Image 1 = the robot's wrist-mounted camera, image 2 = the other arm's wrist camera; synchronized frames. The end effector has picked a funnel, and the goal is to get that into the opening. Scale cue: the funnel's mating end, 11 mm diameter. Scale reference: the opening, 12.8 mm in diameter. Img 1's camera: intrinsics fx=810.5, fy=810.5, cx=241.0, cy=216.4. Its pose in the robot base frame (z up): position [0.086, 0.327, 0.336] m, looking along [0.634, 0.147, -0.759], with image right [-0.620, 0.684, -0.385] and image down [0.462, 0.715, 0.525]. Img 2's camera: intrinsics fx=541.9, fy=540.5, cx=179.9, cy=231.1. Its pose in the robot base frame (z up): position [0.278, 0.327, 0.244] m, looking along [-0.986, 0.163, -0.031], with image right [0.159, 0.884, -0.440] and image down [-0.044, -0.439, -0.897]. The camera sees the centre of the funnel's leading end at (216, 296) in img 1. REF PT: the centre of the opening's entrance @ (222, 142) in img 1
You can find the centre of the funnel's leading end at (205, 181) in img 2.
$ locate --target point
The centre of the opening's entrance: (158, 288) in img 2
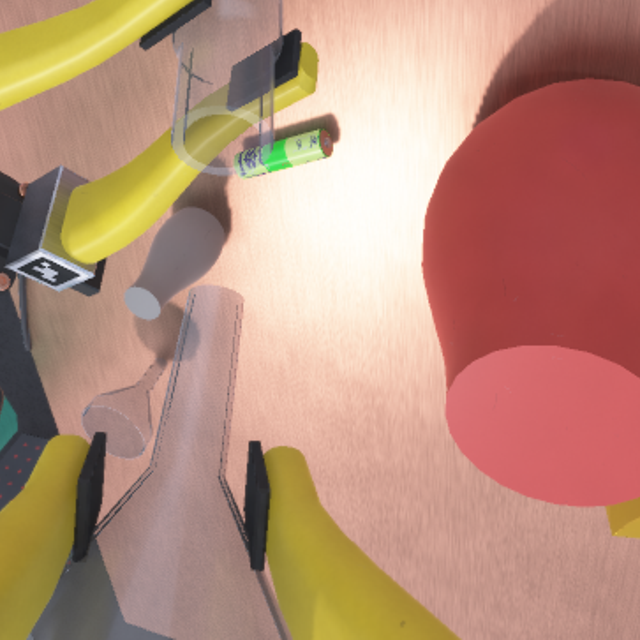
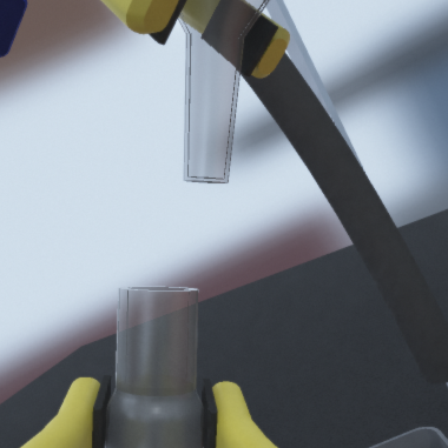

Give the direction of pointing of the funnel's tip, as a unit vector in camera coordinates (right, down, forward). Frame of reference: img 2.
[-0.06, 0.99, 0.14]
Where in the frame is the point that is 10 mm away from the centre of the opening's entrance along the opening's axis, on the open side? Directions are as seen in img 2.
(159, 240)
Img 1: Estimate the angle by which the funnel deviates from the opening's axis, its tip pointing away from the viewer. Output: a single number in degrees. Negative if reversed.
-9
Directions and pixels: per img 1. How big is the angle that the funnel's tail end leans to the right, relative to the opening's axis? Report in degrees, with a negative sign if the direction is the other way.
-6
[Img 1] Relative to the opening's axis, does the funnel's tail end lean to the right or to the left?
left
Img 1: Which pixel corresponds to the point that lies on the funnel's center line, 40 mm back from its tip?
(171, 569)
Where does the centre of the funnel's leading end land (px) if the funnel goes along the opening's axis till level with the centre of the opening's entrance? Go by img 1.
(221, 191)
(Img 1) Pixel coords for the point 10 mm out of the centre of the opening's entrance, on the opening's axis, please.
(220, 190)
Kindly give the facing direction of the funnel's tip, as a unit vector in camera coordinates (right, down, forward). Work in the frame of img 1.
[0.14, -0.87, 0.47]
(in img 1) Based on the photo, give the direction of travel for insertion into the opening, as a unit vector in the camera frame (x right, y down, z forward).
[0.02, -0.80, 0.60]
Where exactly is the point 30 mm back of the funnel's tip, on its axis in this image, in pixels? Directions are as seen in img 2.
(216, 21)
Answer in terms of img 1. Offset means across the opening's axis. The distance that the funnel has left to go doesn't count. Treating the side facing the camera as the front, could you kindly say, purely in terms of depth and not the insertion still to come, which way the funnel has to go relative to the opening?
Toward the front
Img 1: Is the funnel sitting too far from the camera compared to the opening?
Yes
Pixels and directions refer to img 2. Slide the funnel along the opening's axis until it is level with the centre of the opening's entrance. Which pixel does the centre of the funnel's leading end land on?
(203, 292)
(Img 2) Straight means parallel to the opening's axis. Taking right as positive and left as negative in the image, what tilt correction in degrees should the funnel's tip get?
2°
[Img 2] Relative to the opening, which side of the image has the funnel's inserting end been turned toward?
Left
